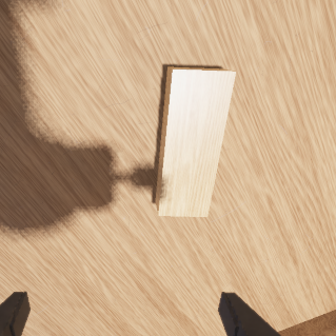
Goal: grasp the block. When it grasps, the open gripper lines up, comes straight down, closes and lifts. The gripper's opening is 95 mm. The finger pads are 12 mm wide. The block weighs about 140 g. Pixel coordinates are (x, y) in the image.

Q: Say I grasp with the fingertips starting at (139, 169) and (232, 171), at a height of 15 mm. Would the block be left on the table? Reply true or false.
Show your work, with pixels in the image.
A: Way in: clear.
The fingers overlap it by 20 mm from their tips.
Width at the pads: 50 mm
Once gripped, the pads press on it head-on.
Weight: about 140 g
Center of mass: (188, 147), 24 mm horizontally from the middle of where it's gripped
The pads can hold that.
Answer: false
